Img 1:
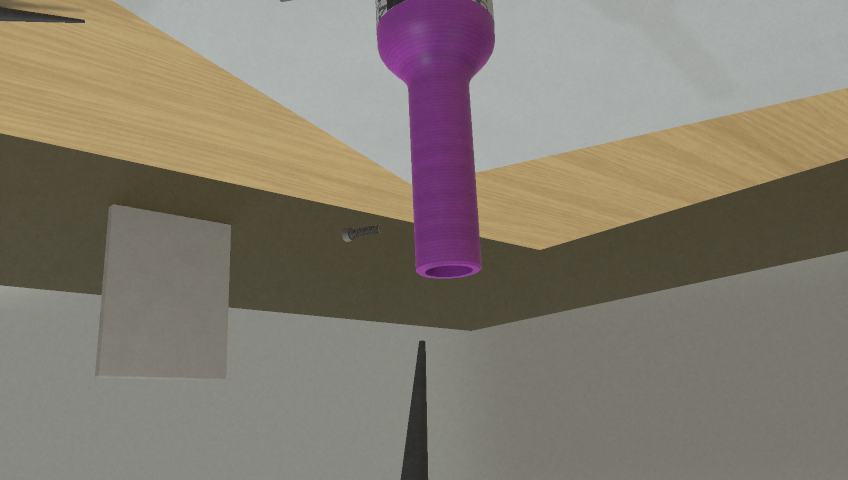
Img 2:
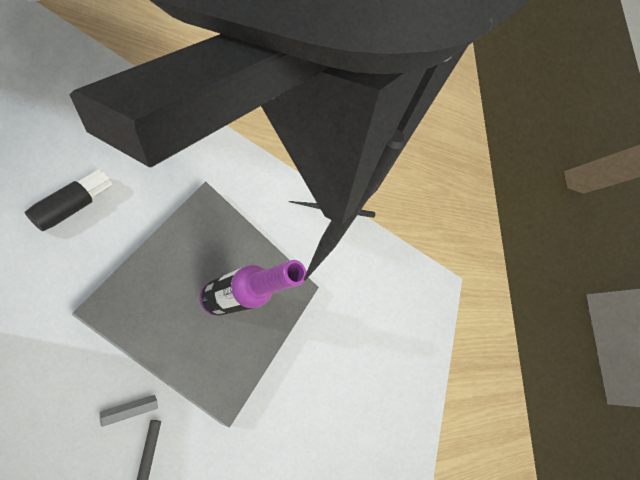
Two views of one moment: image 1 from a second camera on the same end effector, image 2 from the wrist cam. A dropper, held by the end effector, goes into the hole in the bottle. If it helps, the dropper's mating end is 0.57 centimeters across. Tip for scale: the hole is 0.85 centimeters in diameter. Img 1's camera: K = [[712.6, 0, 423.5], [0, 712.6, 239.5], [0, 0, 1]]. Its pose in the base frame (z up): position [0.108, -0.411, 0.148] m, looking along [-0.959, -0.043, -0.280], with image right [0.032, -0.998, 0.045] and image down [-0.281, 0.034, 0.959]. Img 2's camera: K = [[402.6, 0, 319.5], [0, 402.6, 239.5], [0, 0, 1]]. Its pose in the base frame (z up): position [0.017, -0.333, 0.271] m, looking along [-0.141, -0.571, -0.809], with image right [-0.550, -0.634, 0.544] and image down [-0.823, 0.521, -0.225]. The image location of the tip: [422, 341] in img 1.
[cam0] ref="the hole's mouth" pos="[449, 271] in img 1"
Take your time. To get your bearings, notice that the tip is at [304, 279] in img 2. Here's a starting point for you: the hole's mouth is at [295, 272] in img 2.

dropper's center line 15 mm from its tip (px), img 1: [417, 424]
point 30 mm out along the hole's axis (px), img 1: [459, 449]
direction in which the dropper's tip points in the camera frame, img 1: [0.05, -0.80, 0.59]
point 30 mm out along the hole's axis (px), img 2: [334, 259]
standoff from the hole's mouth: 0.012 m
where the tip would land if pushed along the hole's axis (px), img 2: [290, 283]
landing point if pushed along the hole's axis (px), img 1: [419, 275]
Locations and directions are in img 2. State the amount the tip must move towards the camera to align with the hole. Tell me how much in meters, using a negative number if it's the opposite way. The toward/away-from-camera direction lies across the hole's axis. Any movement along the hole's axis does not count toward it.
-0.004
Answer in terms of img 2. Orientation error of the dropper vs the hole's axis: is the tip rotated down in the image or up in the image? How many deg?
down, 16.4°
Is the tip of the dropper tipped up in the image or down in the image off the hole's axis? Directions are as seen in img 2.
down
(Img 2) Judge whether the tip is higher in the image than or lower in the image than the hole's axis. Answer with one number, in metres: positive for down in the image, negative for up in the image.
0.004
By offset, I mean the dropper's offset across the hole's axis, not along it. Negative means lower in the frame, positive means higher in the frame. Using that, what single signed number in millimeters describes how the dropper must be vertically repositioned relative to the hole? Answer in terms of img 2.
+4 mm
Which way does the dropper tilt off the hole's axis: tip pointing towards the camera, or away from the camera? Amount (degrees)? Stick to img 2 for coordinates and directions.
away, 13.0°
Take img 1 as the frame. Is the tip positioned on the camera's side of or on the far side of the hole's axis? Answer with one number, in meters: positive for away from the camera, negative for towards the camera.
0.002
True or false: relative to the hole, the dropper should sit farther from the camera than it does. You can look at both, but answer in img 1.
False
